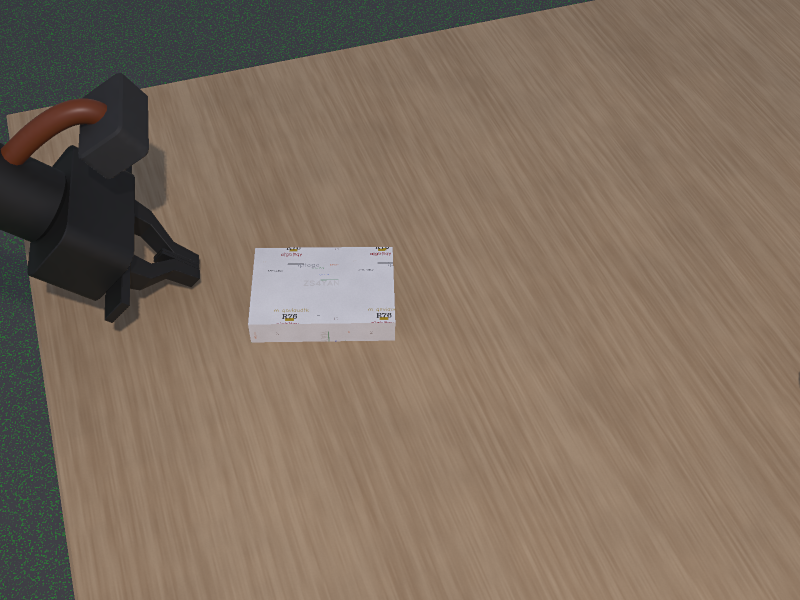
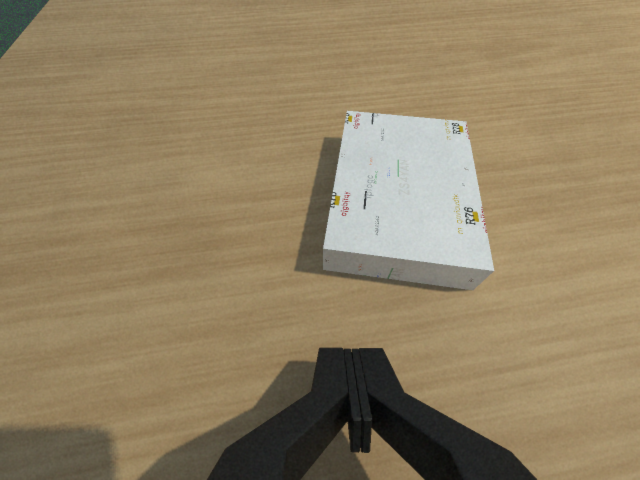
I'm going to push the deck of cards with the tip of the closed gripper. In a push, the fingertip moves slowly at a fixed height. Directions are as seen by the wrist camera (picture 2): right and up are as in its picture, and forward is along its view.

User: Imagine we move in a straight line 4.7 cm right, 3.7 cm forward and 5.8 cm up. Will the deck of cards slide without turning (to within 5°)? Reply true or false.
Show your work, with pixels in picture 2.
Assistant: The push goes from [350, 361] to [444, 204].
In picture 2, it goes mostly up.
The center of mass is at [401, 188]. Projected to the push's height, it's at [403, 183].
The push's line passes right of the center of mass.
Pushing up, right of the center of mass, turns it counterclockwise.
Answer: false
